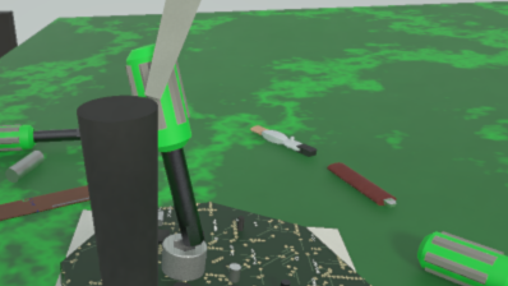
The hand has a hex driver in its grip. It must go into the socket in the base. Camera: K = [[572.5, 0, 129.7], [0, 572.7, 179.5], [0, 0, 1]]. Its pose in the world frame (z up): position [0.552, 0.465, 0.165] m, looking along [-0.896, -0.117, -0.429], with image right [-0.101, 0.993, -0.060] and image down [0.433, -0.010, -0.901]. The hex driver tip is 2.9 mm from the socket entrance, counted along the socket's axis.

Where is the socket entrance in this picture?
(184,244)
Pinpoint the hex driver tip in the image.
(194,243)
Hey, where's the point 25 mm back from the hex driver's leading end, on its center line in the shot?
(181,188)
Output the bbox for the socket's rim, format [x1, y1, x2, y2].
[174, 238, 195, 250]
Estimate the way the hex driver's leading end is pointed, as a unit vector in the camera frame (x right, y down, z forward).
[0.25, 0.93, 0.27]
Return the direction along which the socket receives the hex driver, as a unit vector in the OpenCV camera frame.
[-0.03, 0.90, 0.44]
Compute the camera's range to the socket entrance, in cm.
25.0 cm
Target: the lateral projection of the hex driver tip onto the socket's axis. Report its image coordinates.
(185,238)
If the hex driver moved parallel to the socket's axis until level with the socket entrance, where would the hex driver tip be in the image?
(193,249)
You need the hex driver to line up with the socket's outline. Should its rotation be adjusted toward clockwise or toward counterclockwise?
It should be adjusted toward counterclockwise.
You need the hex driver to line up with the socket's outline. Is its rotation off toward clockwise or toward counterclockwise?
It's off toward clockwise.
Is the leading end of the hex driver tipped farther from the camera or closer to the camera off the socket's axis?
Closer
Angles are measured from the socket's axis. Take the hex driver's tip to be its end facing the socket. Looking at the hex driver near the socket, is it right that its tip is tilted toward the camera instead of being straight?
Yes
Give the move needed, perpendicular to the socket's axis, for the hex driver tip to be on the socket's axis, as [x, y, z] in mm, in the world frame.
[-3.1, -3.8, 0.3]
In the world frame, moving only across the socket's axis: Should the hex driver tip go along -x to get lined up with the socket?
Yes
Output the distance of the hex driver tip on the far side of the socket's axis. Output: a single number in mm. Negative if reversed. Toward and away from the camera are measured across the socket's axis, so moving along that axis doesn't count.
-3.0
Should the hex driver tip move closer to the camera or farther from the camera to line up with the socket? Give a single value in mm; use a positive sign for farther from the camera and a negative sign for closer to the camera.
3.0
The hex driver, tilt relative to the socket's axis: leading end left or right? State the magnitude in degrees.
17.2 degrees right
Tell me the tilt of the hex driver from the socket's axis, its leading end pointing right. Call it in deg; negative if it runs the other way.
17.2
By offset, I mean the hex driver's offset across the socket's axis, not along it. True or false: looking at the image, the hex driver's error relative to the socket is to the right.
True
